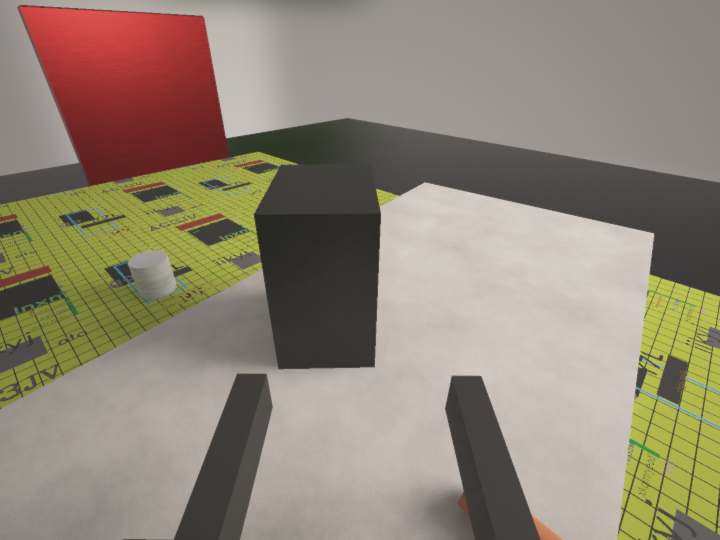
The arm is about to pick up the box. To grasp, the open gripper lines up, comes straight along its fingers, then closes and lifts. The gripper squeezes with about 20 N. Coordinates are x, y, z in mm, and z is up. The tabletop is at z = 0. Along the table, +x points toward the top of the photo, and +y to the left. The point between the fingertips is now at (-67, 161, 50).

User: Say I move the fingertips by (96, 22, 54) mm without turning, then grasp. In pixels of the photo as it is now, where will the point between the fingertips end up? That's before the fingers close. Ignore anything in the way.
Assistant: (319, 179)

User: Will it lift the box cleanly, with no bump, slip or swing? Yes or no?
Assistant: Yes

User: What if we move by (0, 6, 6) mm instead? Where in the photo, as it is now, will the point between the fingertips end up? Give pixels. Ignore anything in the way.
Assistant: (344, 378)

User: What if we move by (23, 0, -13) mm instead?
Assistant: (359, 368)
